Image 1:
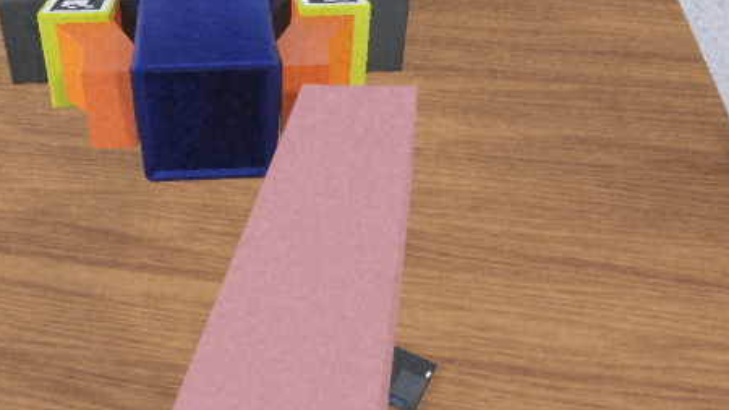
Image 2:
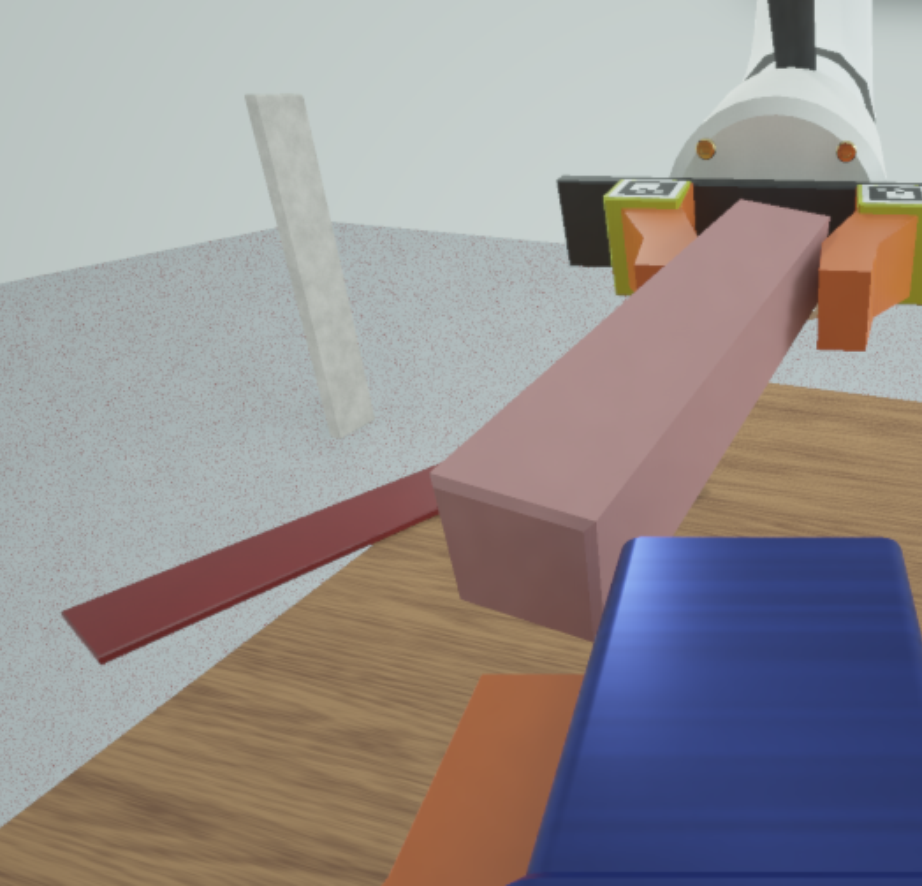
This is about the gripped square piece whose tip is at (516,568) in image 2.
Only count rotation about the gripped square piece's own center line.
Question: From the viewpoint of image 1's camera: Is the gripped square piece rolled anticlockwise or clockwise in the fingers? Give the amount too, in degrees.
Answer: anticlockwise, 5.5 degrees
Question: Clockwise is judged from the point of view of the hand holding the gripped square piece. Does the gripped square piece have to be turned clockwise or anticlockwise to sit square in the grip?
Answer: clockwise
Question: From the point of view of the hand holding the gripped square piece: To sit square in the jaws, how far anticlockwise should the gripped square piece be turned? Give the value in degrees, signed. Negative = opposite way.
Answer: -5.5
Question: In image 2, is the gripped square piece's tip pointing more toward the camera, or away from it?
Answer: toward
